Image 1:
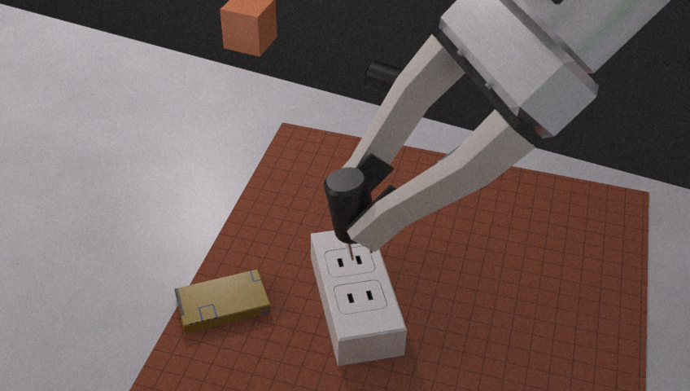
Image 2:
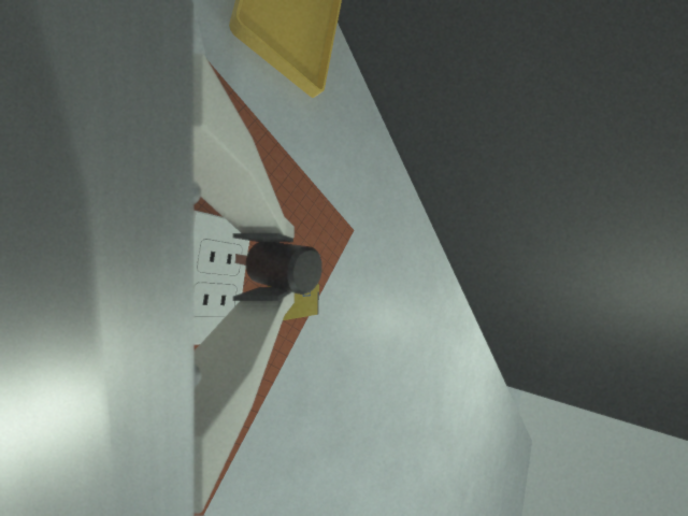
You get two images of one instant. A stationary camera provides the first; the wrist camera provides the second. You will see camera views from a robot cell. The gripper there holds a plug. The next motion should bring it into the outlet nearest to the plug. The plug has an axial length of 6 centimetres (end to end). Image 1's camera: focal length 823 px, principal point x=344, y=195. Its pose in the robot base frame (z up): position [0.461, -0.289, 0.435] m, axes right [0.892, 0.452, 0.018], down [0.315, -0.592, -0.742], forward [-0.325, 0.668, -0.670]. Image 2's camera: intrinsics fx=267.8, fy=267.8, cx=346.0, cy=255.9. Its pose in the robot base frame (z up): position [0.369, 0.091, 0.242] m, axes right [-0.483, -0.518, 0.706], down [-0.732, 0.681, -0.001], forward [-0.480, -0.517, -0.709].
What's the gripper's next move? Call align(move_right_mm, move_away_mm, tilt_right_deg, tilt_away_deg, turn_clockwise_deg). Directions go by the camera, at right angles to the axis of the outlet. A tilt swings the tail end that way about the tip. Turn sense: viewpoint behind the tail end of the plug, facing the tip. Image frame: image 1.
align(0.8, 0.3, 11, -3, 8)
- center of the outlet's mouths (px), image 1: x=360, y=296
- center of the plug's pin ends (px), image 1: x=360, y=254
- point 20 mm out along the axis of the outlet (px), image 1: x=361, y=276
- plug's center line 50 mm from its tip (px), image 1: x=347, y=191
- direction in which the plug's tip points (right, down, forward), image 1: [0.16, 0.77, 0.62]
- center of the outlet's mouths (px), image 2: x=221, y=257
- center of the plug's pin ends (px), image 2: x=244, y=258
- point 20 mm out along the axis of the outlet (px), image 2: x=231, y=258
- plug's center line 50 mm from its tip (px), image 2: x=296, y=268
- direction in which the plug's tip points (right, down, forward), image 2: [-0.80, -0.11, 0.59]
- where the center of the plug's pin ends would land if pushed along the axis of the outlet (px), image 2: x=222, y=258
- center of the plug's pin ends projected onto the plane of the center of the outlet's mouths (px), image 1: x=358, y=297
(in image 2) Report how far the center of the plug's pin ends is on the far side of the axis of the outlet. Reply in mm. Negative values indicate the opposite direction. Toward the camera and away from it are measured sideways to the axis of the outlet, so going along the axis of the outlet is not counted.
0.8
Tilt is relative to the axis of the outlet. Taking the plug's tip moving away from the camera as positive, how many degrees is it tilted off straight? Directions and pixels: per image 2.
-9°
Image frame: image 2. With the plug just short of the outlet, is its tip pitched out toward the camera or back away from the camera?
Out toward the camera
